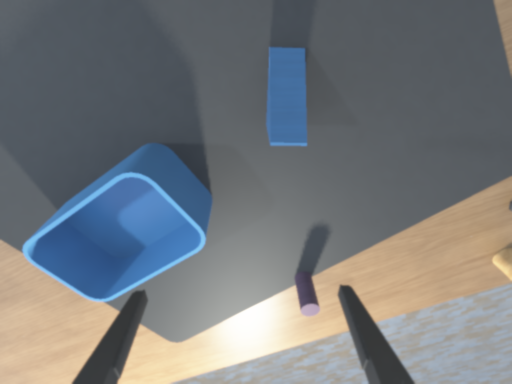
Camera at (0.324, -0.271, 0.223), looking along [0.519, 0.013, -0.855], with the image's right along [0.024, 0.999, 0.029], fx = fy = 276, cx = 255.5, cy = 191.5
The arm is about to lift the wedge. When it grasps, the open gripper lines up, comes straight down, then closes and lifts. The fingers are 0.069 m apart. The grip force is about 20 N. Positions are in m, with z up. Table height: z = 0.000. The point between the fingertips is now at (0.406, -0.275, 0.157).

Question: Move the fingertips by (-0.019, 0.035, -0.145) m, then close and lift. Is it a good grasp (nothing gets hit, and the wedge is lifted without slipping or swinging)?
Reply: Yes.

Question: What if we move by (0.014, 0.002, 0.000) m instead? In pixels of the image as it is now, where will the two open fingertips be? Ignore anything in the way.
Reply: (160, 318) and (339, 313)

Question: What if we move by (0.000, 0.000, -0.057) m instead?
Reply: (179, 205) and (307, 202)

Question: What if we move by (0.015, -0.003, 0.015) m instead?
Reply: (133, 362) and (334, 355)

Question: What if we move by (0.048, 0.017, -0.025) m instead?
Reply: (215, 313) and (345, 309)
